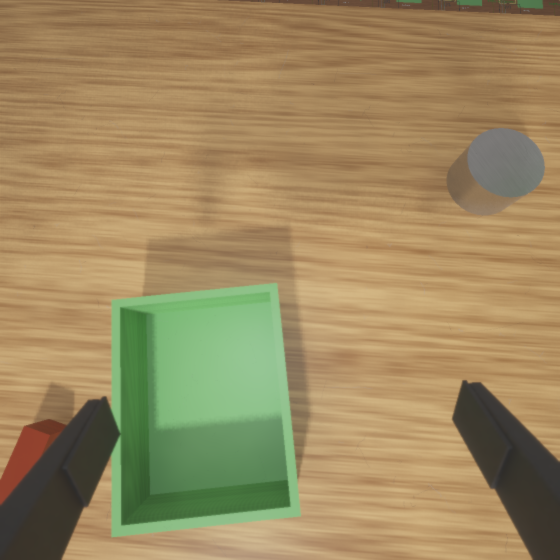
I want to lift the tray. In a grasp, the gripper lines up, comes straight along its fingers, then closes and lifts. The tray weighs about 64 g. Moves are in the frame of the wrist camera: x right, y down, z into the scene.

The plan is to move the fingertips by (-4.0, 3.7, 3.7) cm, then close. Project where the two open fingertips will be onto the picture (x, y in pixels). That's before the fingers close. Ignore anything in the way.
(60, 469) and (315, 457)

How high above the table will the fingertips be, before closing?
4.4 cm

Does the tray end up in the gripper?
No.
